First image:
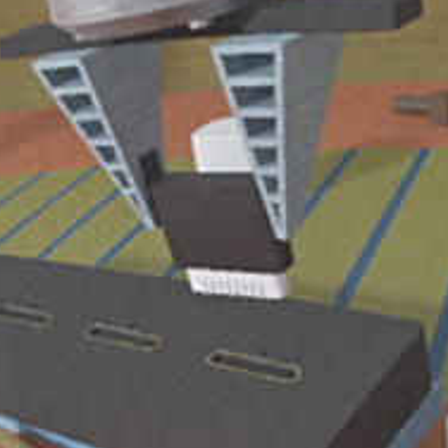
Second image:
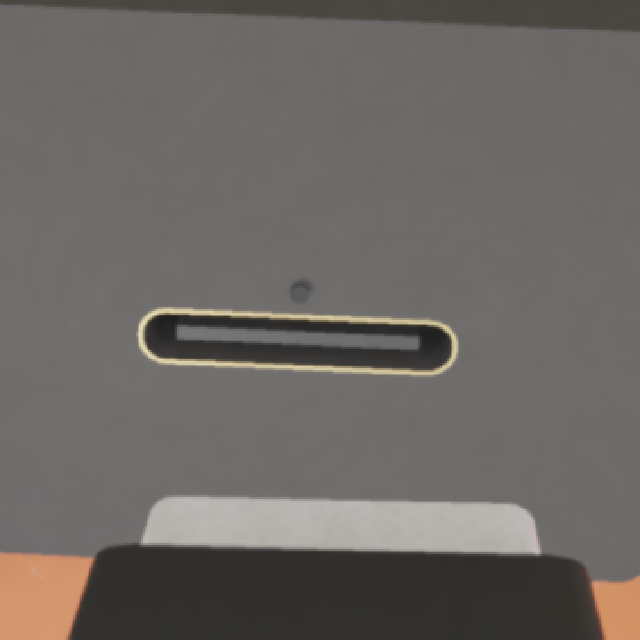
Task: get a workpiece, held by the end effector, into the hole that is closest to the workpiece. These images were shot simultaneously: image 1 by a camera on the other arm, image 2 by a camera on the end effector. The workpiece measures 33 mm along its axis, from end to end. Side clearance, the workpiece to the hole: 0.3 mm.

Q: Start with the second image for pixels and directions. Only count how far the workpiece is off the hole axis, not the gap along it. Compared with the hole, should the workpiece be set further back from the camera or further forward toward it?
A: Further forward

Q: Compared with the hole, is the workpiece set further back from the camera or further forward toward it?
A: Further back

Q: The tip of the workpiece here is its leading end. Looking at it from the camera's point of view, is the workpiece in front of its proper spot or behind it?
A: behind

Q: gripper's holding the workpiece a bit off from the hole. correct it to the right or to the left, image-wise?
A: to the left

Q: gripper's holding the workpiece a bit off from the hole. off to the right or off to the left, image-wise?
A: to the right

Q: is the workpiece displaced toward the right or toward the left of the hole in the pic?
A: toward the right

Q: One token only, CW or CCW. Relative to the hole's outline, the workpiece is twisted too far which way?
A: CCW

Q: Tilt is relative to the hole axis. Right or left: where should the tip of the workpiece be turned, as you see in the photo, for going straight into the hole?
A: left
